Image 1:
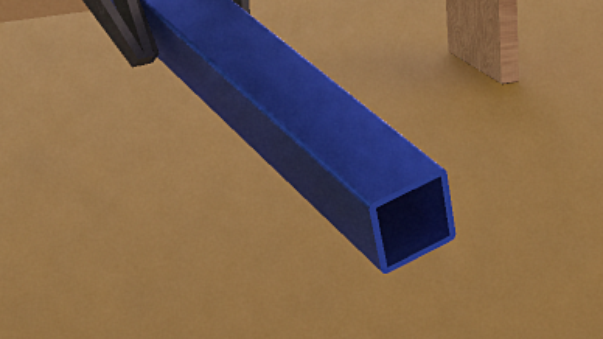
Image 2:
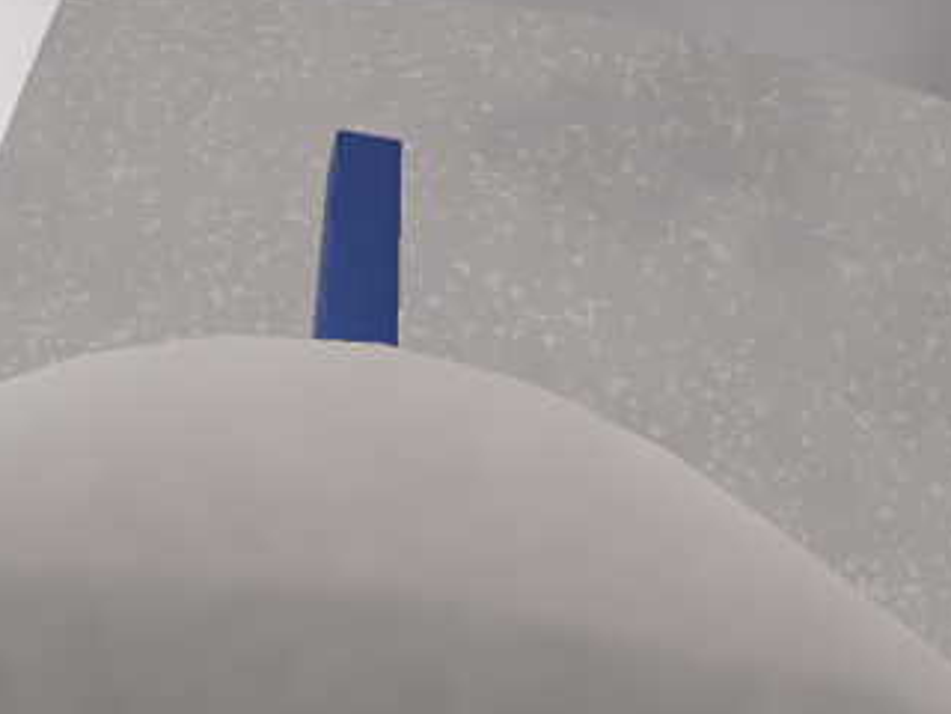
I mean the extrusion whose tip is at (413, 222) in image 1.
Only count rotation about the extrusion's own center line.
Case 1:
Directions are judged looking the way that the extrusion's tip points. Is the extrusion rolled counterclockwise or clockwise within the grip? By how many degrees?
clockwise, 12.6 degrees

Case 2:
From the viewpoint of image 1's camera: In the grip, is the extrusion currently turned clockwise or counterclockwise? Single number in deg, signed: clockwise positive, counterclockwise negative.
-12.6

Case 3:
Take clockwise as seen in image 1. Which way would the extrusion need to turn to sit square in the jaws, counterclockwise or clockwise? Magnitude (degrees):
clockwise, 12.6 degrees
